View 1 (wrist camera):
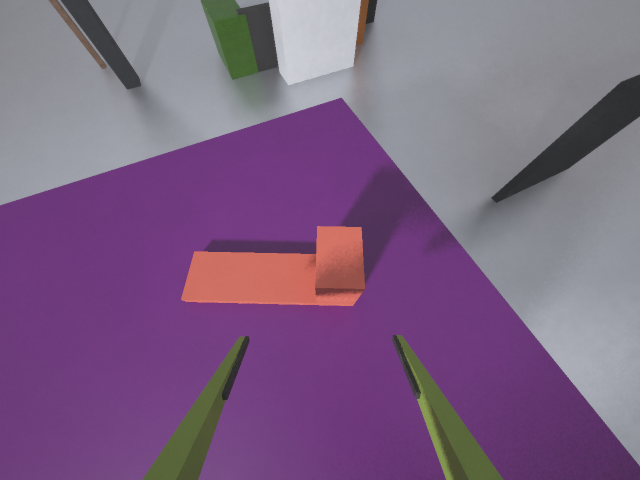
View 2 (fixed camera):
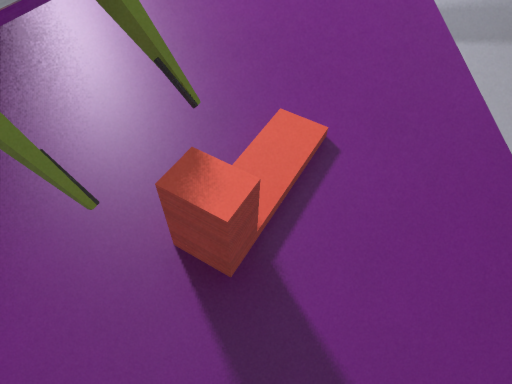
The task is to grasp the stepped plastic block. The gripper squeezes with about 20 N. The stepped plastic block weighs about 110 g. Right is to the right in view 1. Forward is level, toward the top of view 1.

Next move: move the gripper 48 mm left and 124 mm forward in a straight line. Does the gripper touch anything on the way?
Yes
